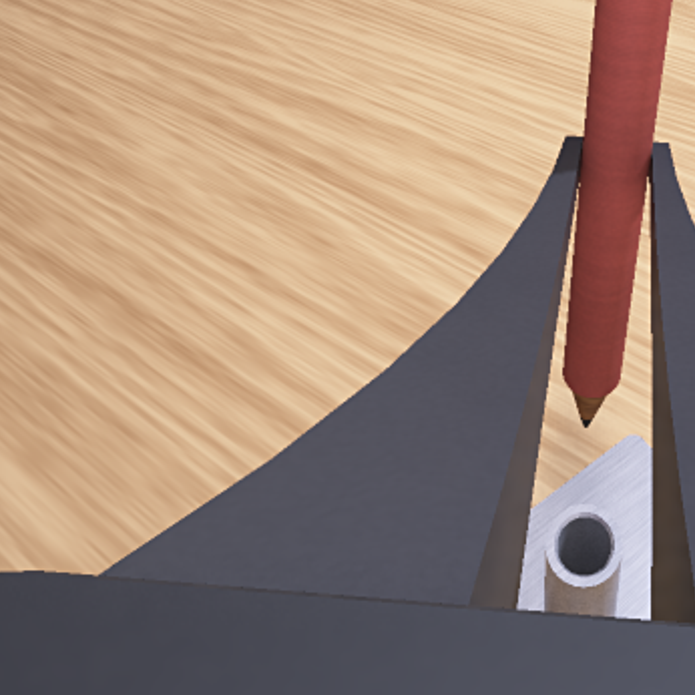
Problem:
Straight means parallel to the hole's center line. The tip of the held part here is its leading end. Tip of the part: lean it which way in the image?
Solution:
Right

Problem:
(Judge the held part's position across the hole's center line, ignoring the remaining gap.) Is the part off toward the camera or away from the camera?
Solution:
away from the camera

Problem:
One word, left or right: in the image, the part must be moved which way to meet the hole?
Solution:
right

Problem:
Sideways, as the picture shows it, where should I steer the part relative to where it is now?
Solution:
Further right

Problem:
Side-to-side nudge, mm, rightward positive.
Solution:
1 mm
